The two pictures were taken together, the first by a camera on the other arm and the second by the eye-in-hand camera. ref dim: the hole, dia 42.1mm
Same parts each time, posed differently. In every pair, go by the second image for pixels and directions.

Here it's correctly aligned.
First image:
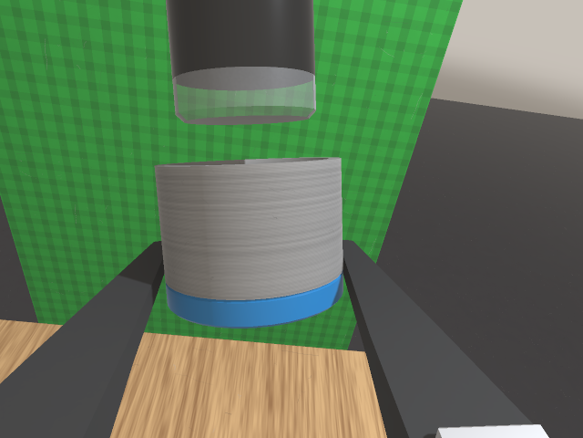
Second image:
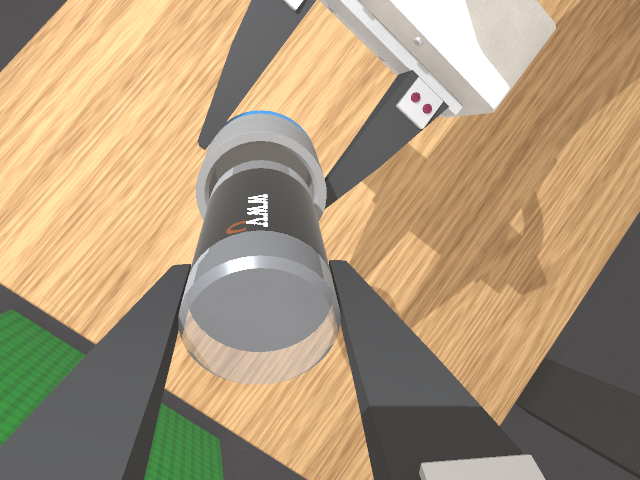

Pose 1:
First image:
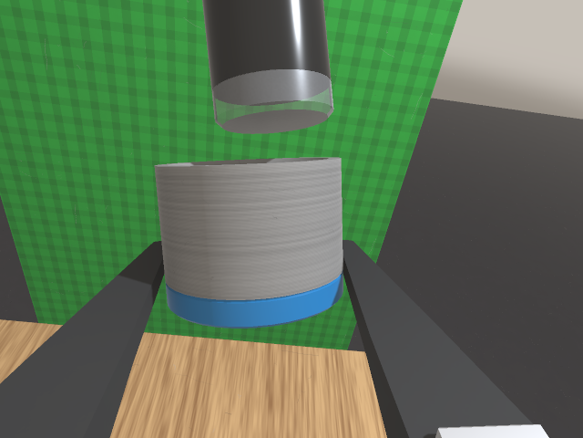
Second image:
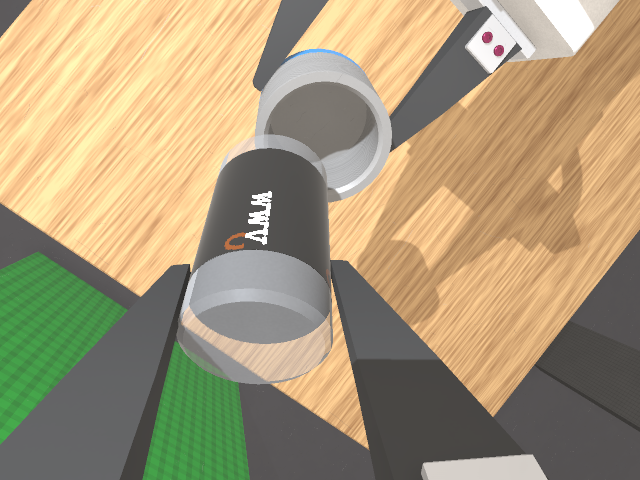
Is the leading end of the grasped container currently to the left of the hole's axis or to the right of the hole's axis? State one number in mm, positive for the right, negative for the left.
-19.3
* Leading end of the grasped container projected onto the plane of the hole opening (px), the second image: (274, 166)
